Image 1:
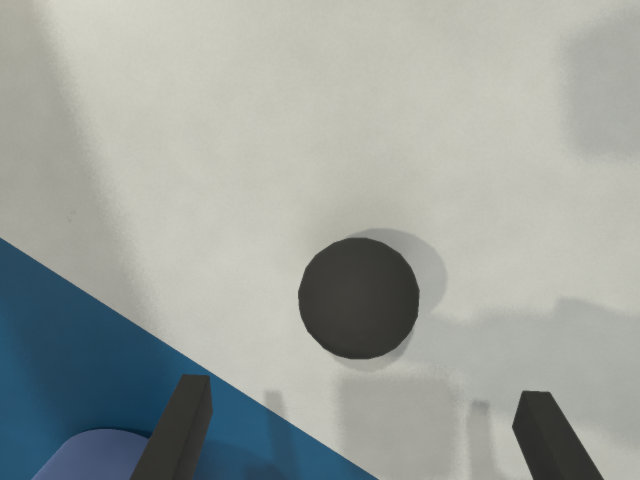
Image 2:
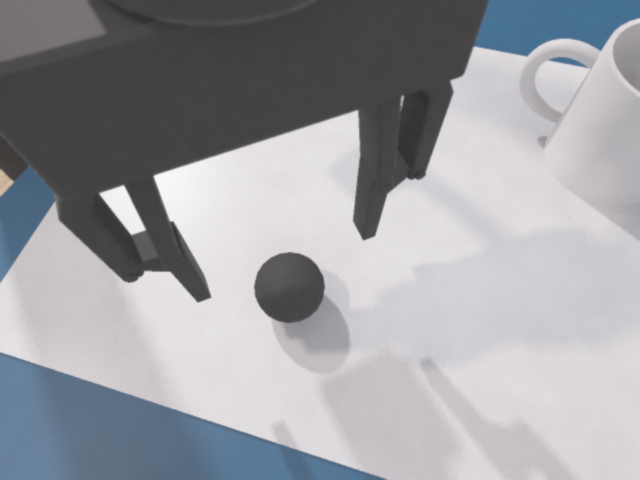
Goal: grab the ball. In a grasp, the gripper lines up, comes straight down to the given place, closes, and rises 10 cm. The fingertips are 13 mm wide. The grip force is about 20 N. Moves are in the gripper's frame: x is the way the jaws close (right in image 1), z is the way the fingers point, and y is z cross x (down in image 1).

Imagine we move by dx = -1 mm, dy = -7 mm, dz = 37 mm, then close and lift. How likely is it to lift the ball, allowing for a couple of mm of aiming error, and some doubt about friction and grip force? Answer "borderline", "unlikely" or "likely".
borderline
